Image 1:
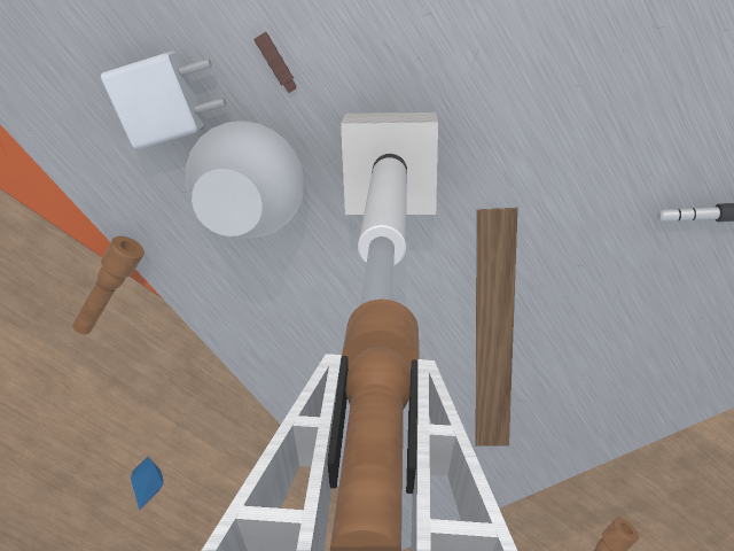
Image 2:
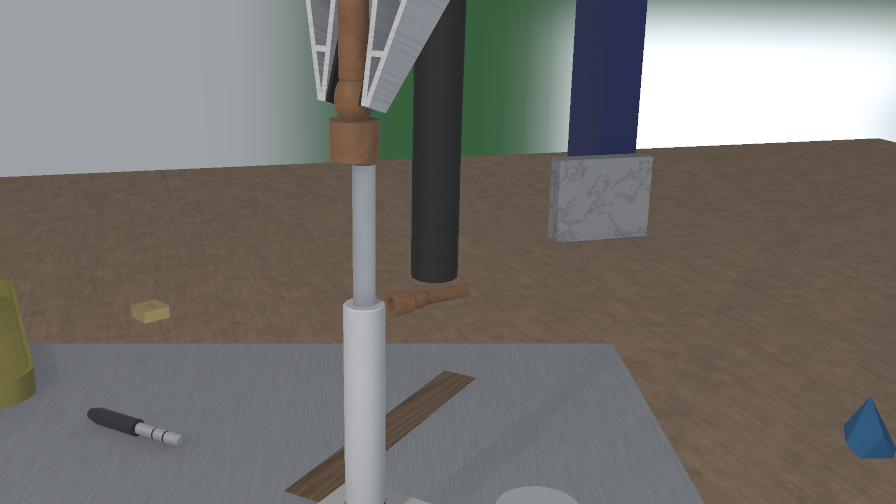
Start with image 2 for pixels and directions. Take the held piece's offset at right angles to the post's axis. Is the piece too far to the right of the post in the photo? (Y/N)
N
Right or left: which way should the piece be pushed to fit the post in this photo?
It should be pushed to the right.
